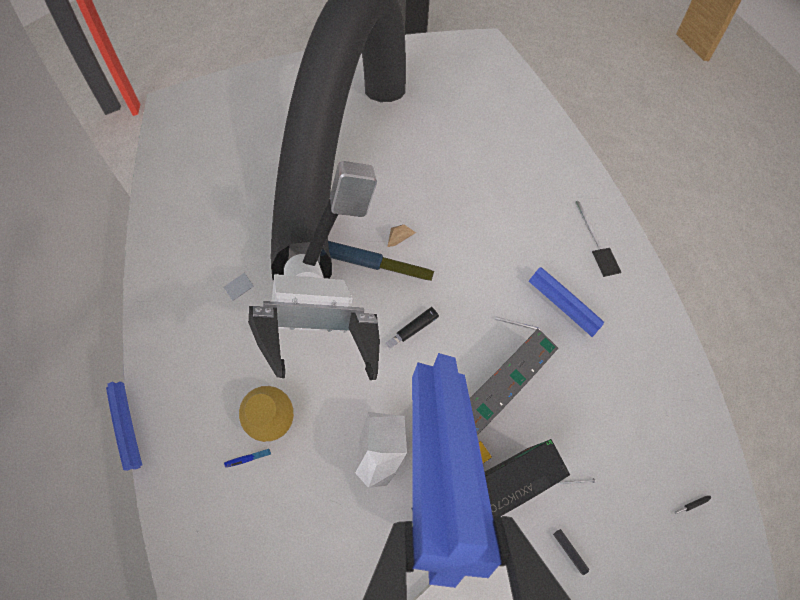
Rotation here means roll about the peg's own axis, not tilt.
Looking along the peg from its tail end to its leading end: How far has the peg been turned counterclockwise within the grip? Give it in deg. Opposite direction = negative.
-17
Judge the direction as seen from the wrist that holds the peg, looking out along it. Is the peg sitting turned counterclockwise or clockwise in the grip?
clockwise
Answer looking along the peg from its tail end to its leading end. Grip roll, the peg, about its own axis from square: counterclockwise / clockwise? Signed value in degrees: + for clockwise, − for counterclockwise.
17
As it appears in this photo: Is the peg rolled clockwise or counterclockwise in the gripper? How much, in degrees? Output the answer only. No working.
clockwise, 17°
